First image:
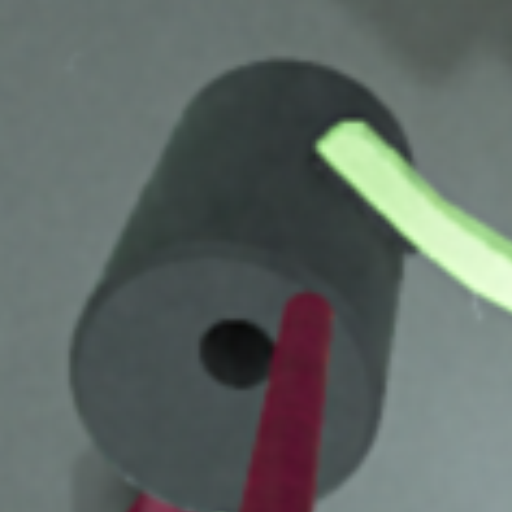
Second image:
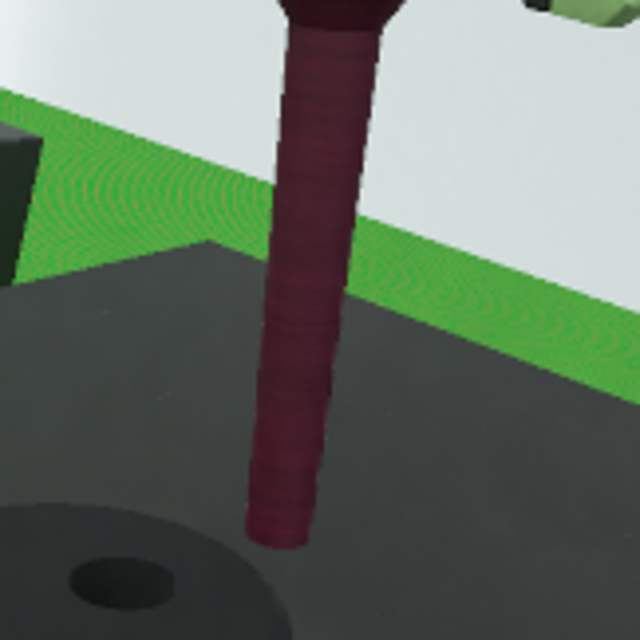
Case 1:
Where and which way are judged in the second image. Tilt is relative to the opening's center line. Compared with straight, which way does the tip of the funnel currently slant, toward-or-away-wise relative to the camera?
Away from the camera
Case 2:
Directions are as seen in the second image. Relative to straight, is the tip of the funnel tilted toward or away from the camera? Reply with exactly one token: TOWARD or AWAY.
AWAY
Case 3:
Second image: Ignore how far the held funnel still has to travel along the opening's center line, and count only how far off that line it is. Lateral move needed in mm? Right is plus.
-13.2 mm
